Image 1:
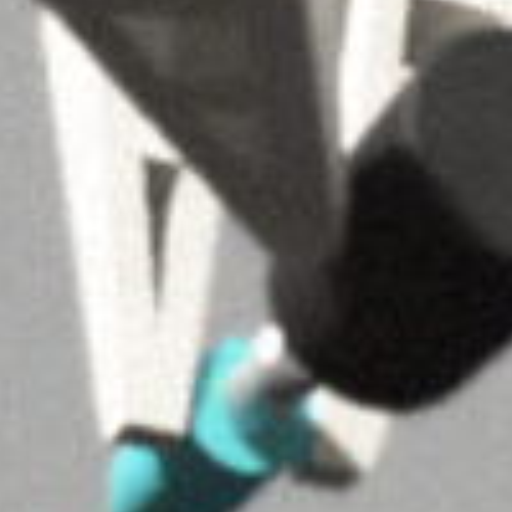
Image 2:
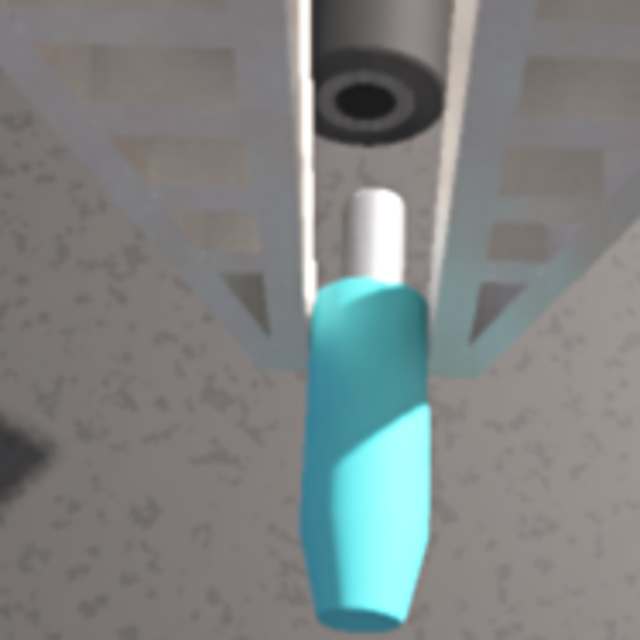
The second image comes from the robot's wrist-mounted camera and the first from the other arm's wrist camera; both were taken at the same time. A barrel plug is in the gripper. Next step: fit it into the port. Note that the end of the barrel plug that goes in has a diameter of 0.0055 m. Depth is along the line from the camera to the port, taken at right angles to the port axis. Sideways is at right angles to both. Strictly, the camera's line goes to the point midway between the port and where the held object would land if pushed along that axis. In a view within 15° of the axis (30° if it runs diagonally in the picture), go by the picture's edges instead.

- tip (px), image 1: (301, 352)
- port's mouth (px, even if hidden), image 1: (377, 301)
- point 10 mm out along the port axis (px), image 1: (324, 355)
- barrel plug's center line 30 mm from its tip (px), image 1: (176, 484)
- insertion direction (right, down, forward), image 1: [0.36, -0.47, -0.81]
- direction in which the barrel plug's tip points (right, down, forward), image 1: [0.36, -0.47, -0.81]
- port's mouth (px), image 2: (365, 101)
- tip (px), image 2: (374, 200)
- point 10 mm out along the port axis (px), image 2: (361, 189)
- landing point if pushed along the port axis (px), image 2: (377, 98)
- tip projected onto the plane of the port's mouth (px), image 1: (361, 289)
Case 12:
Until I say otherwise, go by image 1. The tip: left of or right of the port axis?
left
